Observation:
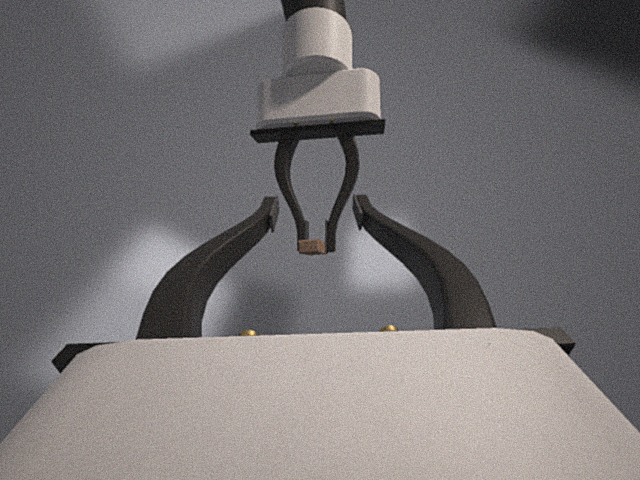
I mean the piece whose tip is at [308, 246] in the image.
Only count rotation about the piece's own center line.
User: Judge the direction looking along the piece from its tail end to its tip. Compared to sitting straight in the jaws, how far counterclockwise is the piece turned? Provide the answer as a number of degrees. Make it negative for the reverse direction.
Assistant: -4

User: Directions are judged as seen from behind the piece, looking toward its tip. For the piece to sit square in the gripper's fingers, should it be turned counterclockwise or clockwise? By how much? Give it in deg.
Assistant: Counterclockwise, 4°

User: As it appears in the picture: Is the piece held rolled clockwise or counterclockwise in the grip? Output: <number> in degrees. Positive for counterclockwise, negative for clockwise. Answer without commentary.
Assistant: +4

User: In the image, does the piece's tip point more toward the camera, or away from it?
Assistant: Toward
